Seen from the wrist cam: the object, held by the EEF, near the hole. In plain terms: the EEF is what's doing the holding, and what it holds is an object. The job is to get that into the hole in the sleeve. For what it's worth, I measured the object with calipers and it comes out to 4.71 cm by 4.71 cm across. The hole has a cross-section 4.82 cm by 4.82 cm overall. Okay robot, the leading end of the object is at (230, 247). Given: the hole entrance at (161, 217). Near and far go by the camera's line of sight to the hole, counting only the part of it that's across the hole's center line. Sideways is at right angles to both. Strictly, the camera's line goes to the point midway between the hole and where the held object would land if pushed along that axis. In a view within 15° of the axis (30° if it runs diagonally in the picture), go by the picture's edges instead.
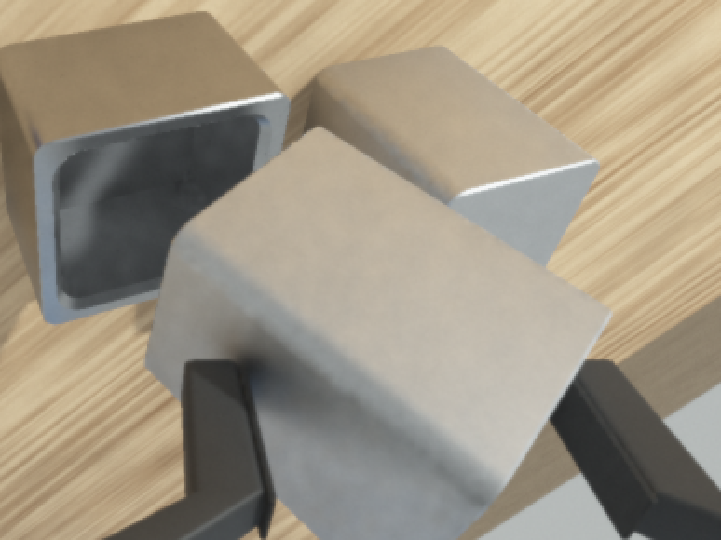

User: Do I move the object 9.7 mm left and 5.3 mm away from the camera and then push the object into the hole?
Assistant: Not yet. Tilt the object's back end 19° left and 17° towards the camera, pivoting on its leading end. Then make that move, and guide it straight in.
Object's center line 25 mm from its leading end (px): (333, 329)
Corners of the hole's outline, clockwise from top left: (60, 161), (267, 116), (241, 262), (65, 309)
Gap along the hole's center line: 20.4 mm
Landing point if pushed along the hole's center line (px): (189, 183)
